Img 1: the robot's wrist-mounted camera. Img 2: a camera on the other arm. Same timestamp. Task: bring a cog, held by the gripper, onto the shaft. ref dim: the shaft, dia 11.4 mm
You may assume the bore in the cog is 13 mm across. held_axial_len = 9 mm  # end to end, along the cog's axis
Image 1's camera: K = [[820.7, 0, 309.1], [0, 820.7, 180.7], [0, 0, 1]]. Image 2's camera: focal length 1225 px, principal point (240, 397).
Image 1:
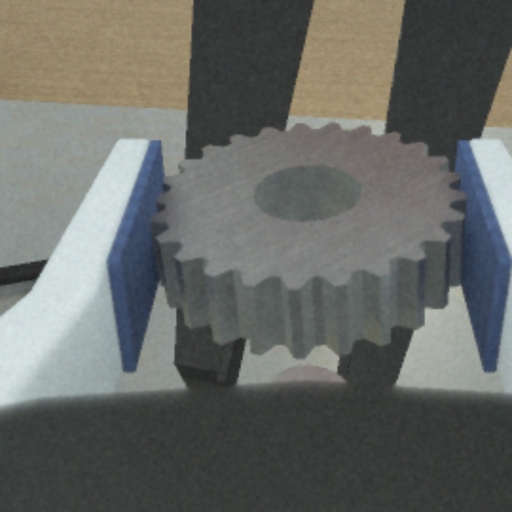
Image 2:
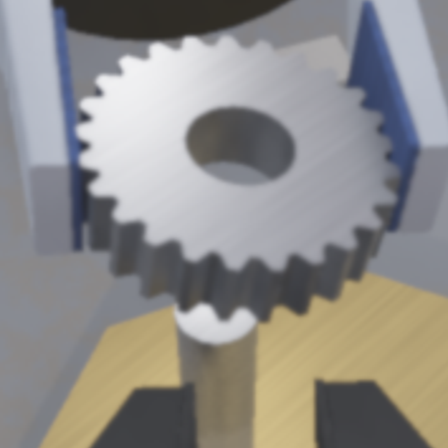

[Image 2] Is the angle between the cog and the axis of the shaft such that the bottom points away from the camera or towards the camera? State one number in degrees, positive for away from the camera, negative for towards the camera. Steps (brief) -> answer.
Bottom at (230, 201)
10 mm back along its center line: (241, 139)
If it were straight, that would be at (230, 142)
The difference has a component of 4.3 px away from the camera
At about 6.59 px/mm, that's 4.3 / 6.59 = 0.7 mm
Its top leans asin(0.7 / 10) = 4° that way, so its bottom points towards the camera
=> -4
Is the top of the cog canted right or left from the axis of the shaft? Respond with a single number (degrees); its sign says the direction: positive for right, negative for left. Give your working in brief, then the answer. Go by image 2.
Bottom at (230, 201)
10 mm back along its center line: (241, 139)
If it were straight, that would be at (230, 142)
The difference has a component of 11.5 px right
At about 8.84 px/mm, that's 11.5 / 8.84 = 1.3 mm
Its top leans asin(1.3 / 10) = 7° that way, so its bottom points left
=> 7
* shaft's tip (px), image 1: (310, 392)
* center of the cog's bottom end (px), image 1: (311, 255)
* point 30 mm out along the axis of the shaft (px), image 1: (332, 200)
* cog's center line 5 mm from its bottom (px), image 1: (309, 221)
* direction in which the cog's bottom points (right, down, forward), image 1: [0.05, 0.87, 0.50]
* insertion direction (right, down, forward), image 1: [-0.09, 0.89, 0.46]
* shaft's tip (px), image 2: (216, 307)
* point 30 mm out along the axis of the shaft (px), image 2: (214, 154)
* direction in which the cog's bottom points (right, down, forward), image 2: [-0.14, 0.57, 0.81]
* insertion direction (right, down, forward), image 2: [-0.01, 0.52, 0.85]
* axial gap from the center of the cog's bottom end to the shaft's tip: 21.9 mm
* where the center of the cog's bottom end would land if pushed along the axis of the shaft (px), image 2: (230, 307)
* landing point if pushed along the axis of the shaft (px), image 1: (297, 390)
